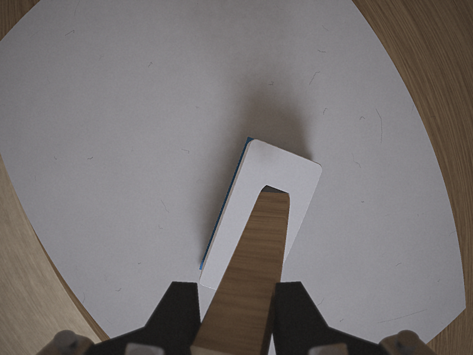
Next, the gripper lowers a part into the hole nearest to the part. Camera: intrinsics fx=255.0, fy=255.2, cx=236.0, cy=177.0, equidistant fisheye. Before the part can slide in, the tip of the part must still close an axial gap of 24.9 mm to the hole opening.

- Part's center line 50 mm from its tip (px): (258, 256)
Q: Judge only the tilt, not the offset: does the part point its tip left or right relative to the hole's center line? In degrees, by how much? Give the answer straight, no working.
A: Right, 14.4°
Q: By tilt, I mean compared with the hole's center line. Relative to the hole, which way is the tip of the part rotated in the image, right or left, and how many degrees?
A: Right, 14.4 degrees
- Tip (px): (273, 201)
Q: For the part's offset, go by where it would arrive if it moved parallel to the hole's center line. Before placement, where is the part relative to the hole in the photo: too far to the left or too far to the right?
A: It's too far to the left.
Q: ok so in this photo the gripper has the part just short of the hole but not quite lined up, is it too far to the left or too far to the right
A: too far to the left
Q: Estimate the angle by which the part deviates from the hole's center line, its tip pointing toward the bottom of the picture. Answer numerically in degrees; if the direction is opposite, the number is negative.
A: -12.0
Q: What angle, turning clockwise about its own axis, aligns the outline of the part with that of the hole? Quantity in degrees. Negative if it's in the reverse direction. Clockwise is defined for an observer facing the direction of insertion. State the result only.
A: 19.7
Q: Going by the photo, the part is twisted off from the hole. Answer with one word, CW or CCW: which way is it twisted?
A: CCW
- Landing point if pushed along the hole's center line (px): (267, 193)
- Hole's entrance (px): (274, 198)
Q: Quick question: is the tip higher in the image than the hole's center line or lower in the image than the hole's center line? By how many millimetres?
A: Higher, 3 mm
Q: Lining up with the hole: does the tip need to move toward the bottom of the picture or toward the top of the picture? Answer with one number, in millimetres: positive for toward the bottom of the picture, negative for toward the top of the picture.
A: 3
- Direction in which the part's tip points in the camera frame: [0.23, -0.30, 0.93]
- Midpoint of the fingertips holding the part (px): (236, 308)
